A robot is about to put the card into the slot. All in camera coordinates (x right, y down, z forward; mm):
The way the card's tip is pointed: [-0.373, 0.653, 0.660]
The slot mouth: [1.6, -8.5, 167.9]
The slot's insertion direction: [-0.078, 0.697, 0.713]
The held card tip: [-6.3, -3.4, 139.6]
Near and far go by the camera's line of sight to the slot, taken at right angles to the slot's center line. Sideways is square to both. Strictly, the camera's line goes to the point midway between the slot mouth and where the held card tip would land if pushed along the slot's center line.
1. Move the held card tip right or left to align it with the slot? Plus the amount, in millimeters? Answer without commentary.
Right, 7.9 mm
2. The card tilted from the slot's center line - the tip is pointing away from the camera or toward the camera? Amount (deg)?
Toward, 1°
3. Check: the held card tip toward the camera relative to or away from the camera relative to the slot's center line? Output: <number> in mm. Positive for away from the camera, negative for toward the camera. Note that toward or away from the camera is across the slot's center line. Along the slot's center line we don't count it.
-23.9
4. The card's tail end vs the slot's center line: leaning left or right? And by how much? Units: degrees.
Right, 17°
